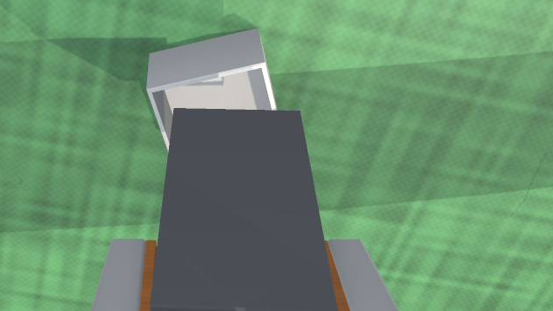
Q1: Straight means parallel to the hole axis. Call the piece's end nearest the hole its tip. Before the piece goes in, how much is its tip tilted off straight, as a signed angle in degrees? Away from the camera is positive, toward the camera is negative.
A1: +2.8°

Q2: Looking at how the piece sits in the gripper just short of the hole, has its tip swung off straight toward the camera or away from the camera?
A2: Its tip has swung 2.8° away from the camera.

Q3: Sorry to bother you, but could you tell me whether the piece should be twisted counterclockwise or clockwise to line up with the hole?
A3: Counterclockwise

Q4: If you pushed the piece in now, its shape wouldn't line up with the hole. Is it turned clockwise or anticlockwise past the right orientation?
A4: It's turned clockwise past it.

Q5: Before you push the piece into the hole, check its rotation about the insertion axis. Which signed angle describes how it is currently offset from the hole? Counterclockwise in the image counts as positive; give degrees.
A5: -14.6°

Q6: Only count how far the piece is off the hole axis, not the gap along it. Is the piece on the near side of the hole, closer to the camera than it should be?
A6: Yes

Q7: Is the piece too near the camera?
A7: Yes

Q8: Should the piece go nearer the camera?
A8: No

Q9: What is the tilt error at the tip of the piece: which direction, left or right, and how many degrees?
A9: Right, 2.4°

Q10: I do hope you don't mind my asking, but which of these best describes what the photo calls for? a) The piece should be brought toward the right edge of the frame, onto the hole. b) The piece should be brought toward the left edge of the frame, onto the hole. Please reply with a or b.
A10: b

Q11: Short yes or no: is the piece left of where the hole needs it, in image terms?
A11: No

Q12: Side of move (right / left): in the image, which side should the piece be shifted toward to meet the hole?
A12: Left
